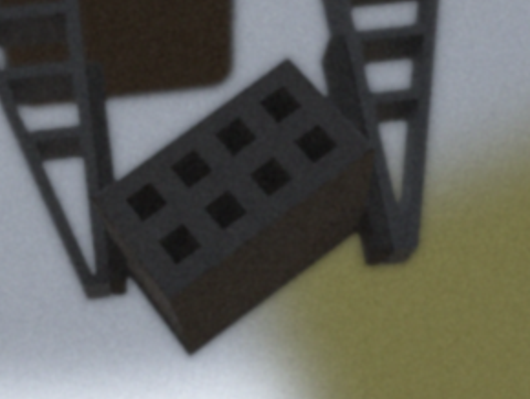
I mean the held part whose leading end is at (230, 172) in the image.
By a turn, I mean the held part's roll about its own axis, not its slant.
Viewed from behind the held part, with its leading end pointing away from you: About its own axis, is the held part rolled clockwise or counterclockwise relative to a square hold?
clockwise
